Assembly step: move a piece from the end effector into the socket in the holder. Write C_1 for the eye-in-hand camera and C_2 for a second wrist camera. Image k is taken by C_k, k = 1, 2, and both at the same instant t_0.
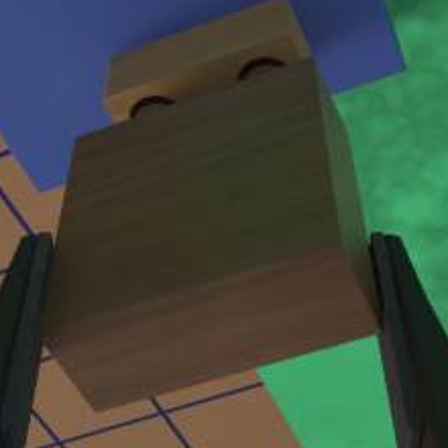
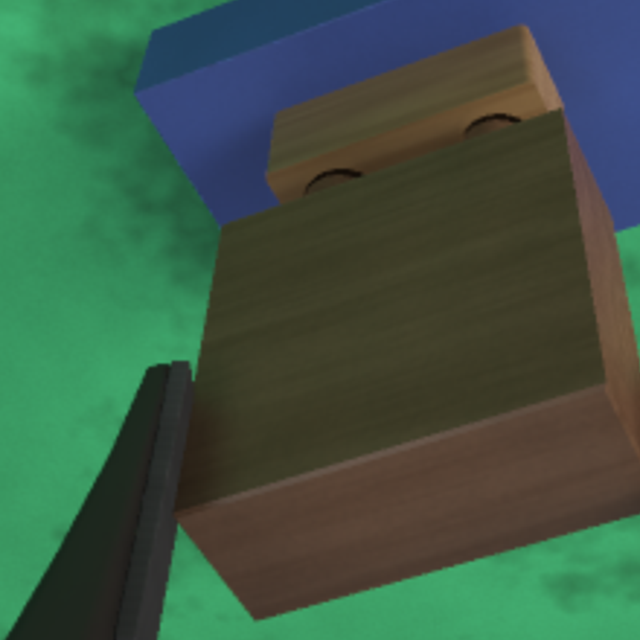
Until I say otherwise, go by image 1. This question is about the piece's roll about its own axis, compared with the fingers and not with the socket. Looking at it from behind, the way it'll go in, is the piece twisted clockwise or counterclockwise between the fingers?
counterclockwise
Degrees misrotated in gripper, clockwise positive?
-23°
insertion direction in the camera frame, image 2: [-0.01, -0.52, 0.85]
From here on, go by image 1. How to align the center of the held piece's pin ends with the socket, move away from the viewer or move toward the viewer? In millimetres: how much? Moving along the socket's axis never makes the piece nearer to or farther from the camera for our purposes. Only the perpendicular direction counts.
0.4 mm toward
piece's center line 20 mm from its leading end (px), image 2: (417, 286)
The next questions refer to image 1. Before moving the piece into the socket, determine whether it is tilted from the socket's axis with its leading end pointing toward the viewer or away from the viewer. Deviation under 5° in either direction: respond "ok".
ok
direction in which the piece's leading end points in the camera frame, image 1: [0.01, -0.50, 0.87]
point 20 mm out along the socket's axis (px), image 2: (420, 287)
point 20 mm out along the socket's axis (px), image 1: (209, 176)
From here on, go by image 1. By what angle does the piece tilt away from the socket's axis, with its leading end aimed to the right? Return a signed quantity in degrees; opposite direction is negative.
0
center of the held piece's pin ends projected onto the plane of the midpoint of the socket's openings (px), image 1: (211, 101)
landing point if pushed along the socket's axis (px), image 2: (416, 170)
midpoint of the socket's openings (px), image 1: (210, 99)
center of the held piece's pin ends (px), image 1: (211, 102)
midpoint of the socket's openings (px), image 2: (419, 173)
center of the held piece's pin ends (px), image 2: (416, 172)
